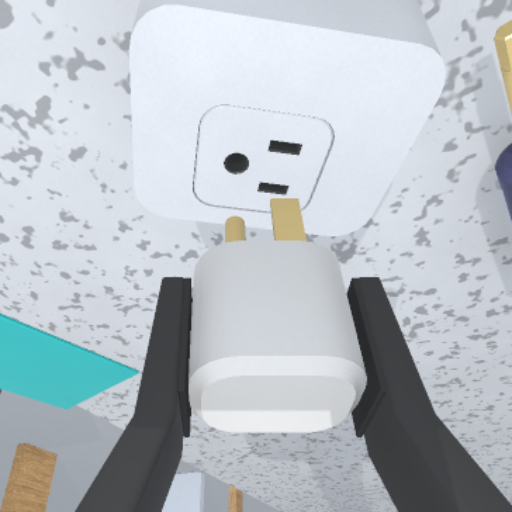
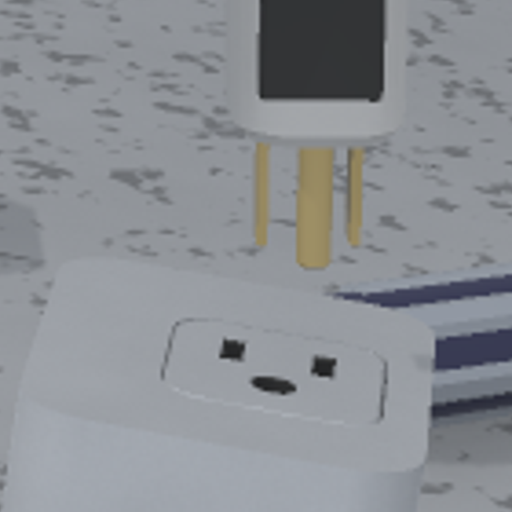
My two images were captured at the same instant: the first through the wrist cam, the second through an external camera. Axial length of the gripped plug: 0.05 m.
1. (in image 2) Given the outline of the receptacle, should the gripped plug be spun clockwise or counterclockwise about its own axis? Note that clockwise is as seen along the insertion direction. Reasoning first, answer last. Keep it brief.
Across its leading end, its midline runs from (257, 251) to (361, 252)
Matched to the receptacle, that would run from (257, 249) to (362, 254)
So it's rolled about 8° counterclockwise
=> Clockwise
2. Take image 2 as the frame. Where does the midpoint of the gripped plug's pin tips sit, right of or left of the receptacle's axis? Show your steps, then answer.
Leading end at (309, 251), receptacle at (275, 370)
Gap along the axis ≈ 18.1 mm
Pushed straight in, it lands at (288, 372)
Its miss has a component of 13.2 px right
Scale that way ≈ 7.33 px/mm
Offset = 13.2 / 7.33 = 1.8 mm
=> Right
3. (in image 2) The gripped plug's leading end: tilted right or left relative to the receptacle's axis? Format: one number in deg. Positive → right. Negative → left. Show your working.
Leading end at (309, 251)
20 mm back along its center line: (313, 112)
If it were straight, that would be at (332, 115)
The difference has a component of 19.8 px left
At about 7.45 px/mm, that's 19.8 / 7.45 = 2.7 mm
Its tail end leans asin(2.7 / 20) = 8° that way, so its leading end points right
=> 8
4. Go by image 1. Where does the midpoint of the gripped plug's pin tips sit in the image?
(259, 222)
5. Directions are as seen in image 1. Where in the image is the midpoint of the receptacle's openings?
(259, 166)
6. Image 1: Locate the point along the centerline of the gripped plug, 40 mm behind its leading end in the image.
(271, 359)
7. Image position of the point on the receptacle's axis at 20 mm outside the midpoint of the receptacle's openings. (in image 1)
(260, 223)
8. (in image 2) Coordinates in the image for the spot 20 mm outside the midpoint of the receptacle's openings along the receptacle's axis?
(298, 236)
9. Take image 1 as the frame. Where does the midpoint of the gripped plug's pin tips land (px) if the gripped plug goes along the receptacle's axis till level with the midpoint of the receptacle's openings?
(258, 172)
